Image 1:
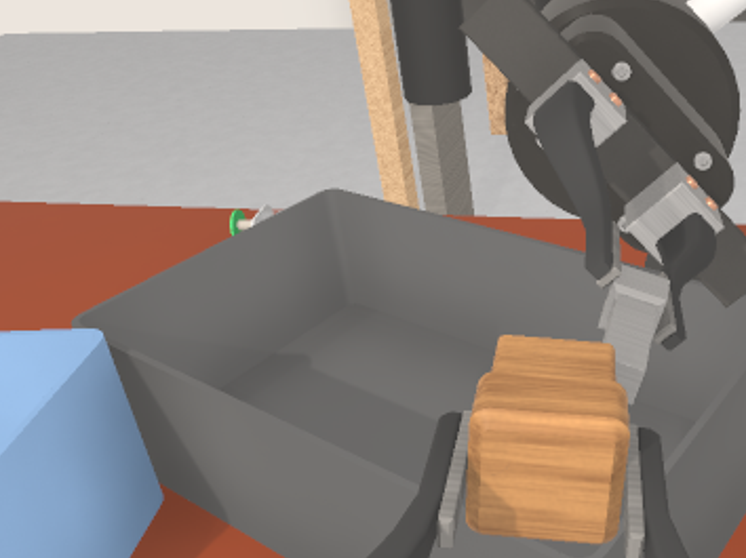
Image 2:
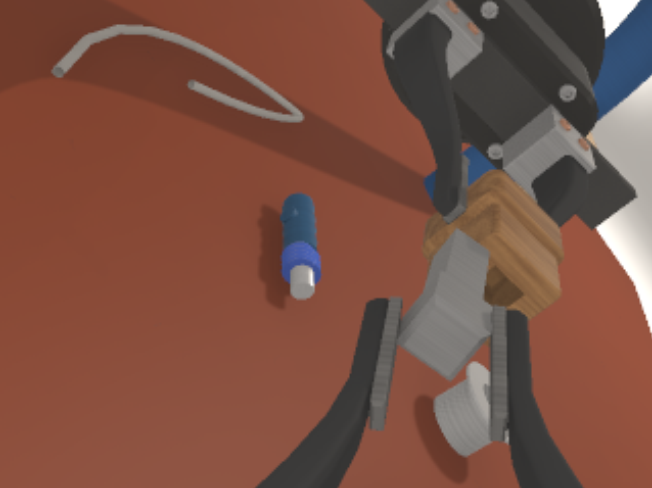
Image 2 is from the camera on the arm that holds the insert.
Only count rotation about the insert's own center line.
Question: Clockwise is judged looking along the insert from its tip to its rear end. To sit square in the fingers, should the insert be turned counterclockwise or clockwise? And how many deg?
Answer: Clockwise, 32°
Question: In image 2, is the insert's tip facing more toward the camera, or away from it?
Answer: Away
